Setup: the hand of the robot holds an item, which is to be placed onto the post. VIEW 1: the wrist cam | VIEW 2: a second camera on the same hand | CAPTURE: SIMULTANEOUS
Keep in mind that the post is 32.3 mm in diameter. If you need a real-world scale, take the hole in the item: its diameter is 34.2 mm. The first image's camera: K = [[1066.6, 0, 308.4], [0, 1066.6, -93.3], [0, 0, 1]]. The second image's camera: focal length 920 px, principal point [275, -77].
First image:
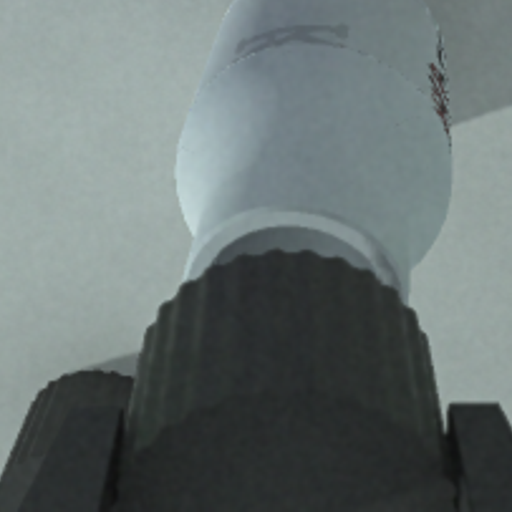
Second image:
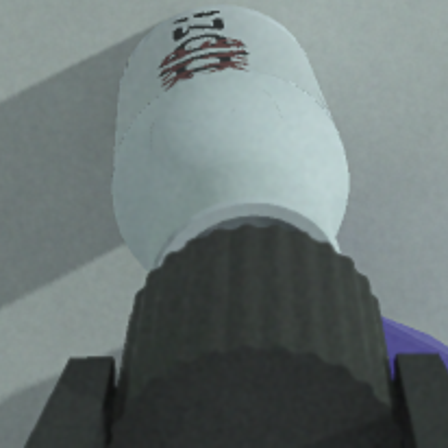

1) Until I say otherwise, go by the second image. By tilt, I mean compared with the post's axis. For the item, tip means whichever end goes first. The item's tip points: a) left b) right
b
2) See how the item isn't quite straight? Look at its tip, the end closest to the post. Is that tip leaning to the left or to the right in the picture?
Right
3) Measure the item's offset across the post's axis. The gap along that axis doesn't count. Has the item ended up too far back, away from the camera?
No
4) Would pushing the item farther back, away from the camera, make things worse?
No
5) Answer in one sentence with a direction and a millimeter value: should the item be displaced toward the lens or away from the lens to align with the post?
It should be displaced 1.0 mm away from the lens.
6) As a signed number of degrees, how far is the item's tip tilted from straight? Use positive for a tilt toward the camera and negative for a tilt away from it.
+2°
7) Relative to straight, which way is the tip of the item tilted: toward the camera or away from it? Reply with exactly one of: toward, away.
toward
